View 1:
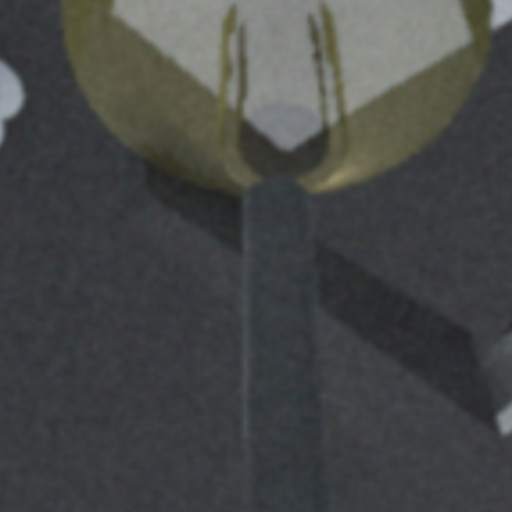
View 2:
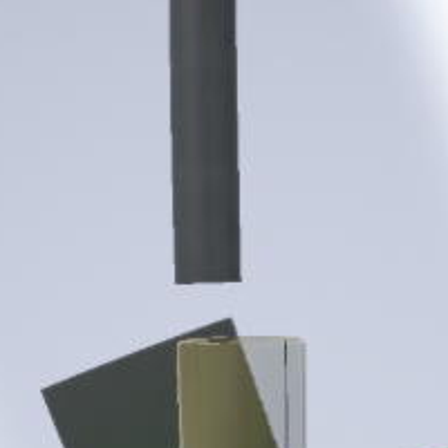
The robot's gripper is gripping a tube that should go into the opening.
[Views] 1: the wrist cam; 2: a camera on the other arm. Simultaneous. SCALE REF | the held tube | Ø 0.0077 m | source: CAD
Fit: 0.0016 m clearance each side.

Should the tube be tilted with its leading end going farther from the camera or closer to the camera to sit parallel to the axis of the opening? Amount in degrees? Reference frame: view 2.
0°

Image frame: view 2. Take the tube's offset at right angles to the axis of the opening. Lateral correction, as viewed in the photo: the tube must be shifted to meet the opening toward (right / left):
Right

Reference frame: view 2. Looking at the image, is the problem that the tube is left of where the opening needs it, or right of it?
It's left of it.

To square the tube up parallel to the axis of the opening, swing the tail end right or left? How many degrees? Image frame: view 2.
0°

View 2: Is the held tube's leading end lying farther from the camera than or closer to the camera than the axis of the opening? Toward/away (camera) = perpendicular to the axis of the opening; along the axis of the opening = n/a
closer

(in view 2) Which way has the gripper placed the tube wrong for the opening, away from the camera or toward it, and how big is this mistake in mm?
Toward the camera, 2 mm.

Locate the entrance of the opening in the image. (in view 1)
(283, 142)

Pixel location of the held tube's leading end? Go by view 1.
(277, 203)

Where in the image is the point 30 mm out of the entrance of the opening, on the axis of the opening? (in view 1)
(289, 290)

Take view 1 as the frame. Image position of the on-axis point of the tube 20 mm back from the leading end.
(281, 307)

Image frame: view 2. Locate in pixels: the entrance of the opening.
(240, 339)

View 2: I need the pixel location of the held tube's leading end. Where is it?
(208, 283)

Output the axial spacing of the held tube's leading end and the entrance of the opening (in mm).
7

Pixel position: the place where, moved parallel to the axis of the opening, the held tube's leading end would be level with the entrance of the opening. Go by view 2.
(209, 341)

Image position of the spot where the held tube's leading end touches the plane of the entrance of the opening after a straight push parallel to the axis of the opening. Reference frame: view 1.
(276, 173)
